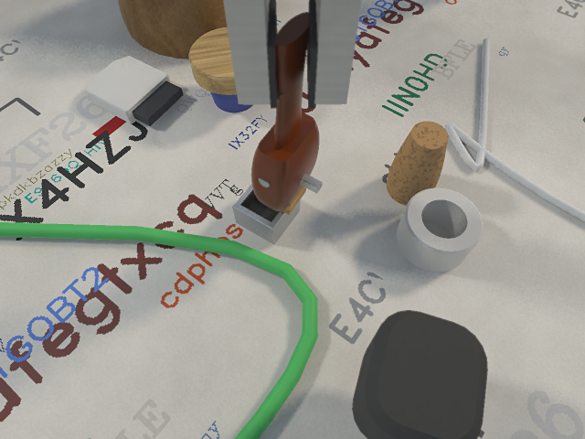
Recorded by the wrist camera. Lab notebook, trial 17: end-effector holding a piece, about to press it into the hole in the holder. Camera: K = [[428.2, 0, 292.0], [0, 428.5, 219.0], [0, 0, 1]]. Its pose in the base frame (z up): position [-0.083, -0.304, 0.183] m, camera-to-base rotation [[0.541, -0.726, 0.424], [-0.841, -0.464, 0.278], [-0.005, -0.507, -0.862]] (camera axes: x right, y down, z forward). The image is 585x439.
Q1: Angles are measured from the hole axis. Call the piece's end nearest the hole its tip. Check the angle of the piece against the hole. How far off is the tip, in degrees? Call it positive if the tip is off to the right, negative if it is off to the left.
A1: -3°
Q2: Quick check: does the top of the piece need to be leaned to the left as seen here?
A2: Yes.
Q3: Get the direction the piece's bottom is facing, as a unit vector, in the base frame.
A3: [-0.02, 0.05, -1.00]
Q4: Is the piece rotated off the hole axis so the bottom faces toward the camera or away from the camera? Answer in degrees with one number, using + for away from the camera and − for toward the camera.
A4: 1
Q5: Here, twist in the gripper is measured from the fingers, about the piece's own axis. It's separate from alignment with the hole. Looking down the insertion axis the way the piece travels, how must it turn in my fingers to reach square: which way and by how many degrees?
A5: Counterclockwise, 31 degrees
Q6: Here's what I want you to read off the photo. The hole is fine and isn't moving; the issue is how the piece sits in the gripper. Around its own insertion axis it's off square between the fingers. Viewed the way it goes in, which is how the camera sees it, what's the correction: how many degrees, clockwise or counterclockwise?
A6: 31 degrees counterclockwise
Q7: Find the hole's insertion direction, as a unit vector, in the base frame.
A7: [0.00, 0.00, -1.00]
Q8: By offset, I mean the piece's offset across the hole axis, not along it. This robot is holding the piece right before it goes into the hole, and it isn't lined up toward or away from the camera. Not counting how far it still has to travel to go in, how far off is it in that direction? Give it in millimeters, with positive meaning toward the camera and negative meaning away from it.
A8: +3.1 mm
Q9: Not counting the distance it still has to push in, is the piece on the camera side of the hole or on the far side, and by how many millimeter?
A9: On the camera side, 3.1 mm.
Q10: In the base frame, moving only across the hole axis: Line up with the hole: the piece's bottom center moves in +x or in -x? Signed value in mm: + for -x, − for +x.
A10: 2.0
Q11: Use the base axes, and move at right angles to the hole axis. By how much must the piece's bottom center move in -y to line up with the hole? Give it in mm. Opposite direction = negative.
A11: -7.7
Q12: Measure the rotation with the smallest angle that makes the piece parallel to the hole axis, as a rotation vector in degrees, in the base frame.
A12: [-3, -1, 0]
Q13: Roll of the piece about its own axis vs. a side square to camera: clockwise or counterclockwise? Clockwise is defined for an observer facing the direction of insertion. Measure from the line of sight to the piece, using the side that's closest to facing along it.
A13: clockwise
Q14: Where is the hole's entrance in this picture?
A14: x=266, y=199
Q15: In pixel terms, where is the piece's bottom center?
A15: x=283, y=196
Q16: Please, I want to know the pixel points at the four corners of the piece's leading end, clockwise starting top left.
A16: x=279, y=179, x=304, y=193, x=288, y=214, x=262, y=200
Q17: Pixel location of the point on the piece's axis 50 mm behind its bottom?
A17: x=289, y=109
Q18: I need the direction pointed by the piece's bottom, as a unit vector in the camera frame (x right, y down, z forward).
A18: [-0.05, 0.49, 0.87]
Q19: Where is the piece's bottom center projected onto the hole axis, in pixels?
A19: x=265, y=191
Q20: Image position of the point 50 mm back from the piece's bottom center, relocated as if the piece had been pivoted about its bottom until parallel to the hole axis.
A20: x=280, y=107
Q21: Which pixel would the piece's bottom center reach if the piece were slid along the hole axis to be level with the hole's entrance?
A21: x=284, y=204
